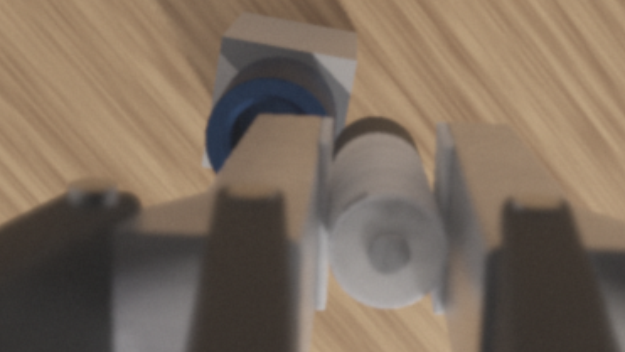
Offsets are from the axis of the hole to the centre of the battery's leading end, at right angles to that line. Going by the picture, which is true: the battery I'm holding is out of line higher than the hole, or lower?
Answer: higher

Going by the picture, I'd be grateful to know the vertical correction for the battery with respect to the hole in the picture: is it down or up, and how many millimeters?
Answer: Down, 2.8 mm

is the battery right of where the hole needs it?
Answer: yes

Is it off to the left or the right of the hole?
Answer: right
